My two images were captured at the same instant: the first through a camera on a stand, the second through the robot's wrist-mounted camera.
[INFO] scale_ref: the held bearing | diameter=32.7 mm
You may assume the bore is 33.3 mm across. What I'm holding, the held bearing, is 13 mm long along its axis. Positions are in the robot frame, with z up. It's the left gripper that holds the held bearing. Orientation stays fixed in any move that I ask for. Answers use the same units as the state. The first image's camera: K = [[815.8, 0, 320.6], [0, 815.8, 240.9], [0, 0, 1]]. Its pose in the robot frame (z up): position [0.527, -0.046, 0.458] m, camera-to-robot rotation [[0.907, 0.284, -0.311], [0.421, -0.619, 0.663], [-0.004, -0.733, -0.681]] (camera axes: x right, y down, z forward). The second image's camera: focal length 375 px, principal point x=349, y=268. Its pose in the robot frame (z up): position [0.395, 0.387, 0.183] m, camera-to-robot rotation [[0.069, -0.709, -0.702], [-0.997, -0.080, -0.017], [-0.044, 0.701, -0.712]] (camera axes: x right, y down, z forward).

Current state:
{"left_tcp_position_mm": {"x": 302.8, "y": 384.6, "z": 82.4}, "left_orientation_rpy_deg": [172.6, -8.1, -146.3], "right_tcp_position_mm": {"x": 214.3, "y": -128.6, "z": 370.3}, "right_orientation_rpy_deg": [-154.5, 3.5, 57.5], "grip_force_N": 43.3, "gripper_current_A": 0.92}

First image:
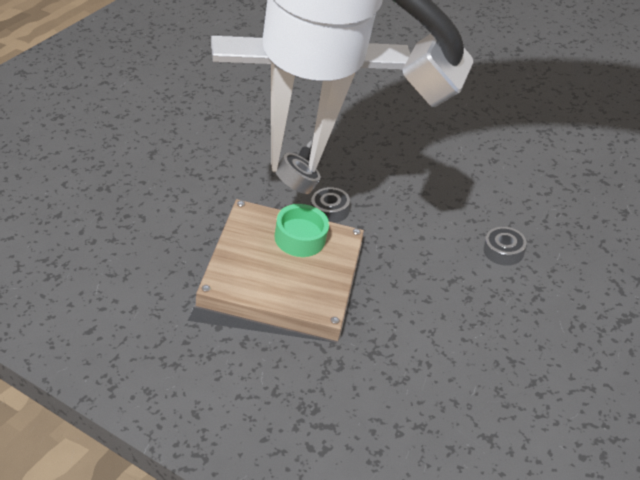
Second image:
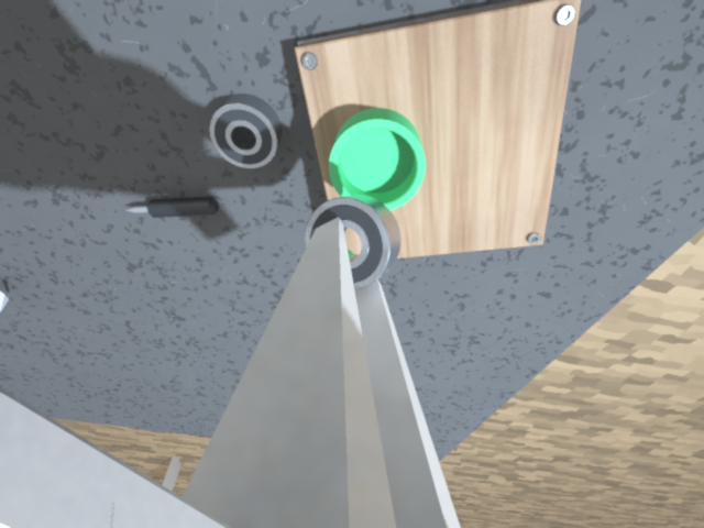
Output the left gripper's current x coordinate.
302.8 mm
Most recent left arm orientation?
[172.6, -8.1, -146.3]
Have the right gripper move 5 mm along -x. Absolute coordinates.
{"x": 209.3, "y": -128.6, "z": 370.3}
